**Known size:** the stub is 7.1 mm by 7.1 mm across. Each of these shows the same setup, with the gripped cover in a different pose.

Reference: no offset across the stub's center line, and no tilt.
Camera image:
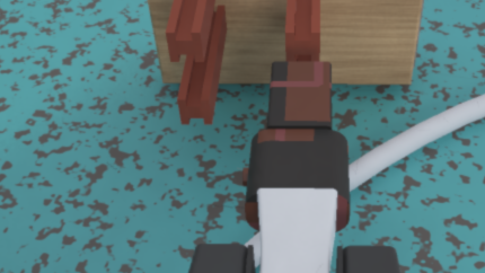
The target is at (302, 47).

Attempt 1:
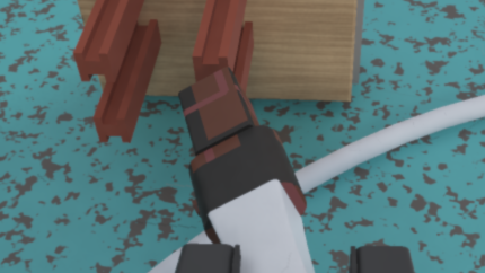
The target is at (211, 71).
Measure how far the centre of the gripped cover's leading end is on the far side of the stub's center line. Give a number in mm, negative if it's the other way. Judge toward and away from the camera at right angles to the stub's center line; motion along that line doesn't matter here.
-1

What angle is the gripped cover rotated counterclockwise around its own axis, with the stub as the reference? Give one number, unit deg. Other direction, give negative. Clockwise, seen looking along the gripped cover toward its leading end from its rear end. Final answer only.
21.0

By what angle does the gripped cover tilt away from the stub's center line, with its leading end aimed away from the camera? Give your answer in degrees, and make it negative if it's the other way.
8.8
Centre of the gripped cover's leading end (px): (215, 99)
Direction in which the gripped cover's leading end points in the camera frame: [-0.26, -0.70, 0.66]

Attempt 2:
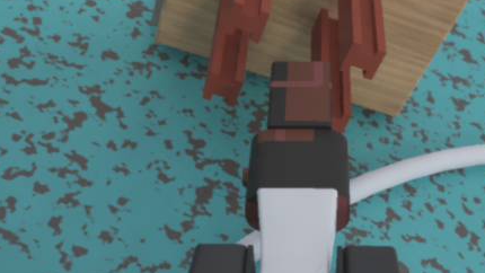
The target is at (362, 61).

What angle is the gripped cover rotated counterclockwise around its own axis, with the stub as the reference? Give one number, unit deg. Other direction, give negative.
20.8

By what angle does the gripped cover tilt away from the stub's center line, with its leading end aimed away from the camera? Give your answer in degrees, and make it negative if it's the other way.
0.0
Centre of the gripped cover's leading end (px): (301, 84)
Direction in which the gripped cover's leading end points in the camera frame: [0.04, -0.76, 0.65]

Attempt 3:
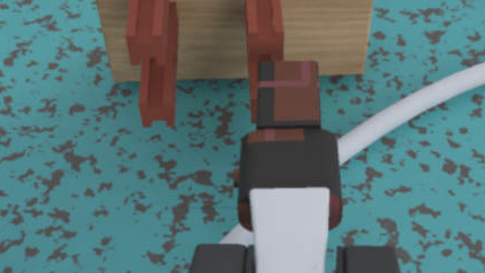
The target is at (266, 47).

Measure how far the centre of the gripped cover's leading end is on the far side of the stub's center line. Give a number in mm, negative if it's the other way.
1

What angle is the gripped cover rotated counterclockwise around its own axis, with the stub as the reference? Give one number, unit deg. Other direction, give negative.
2.1

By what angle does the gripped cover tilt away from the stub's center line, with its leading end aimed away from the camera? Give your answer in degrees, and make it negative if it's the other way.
2.0
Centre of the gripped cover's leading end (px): (288, 84)
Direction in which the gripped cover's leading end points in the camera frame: [0.00, -0.76, 0.64]

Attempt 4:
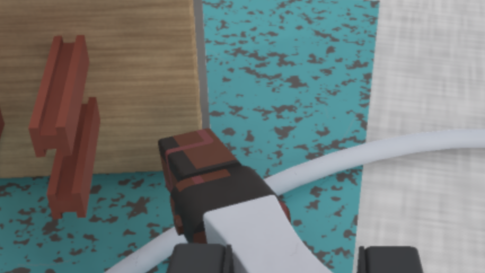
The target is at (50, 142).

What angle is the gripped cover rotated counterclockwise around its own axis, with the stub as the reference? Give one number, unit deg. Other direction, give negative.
2.8

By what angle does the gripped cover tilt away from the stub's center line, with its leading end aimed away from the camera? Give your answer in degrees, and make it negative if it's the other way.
16.7
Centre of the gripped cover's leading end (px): (188, 158)
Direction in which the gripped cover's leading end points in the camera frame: [-0.38, -0.47, 0.80]

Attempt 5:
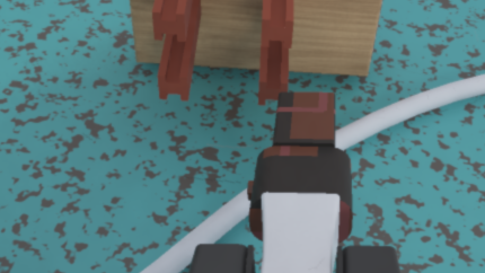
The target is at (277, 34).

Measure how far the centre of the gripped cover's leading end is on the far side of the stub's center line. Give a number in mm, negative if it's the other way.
1

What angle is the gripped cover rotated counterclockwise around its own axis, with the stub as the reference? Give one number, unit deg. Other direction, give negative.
5.1

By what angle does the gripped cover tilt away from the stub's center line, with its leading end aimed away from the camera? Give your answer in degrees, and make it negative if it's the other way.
9.5
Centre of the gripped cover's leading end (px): (306, 116)
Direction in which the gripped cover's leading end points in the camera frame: [0.05, -0.65, 0.76]

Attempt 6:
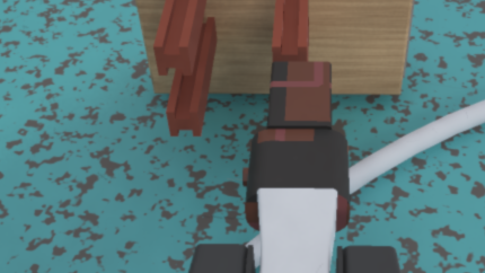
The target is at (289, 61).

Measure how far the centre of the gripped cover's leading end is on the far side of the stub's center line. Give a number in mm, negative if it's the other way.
-3

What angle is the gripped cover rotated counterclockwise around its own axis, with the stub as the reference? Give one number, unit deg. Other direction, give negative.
0.0

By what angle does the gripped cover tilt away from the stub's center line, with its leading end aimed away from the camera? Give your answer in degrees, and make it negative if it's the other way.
0.0
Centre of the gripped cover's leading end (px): (301, 84)
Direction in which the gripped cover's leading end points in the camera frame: [0.04, -0.76, 0.65]

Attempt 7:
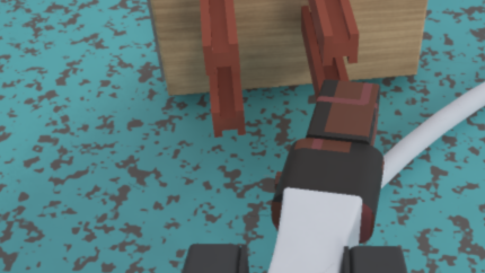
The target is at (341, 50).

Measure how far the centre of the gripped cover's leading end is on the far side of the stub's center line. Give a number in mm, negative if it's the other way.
4

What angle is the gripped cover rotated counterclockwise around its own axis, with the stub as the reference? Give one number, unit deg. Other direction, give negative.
0.0

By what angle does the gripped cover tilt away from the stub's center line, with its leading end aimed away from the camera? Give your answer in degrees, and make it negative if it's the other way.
11.0
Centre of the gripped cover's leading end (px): (350, 105)
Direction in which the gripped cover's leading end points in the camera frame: [0.20, -0.68, 0.70]
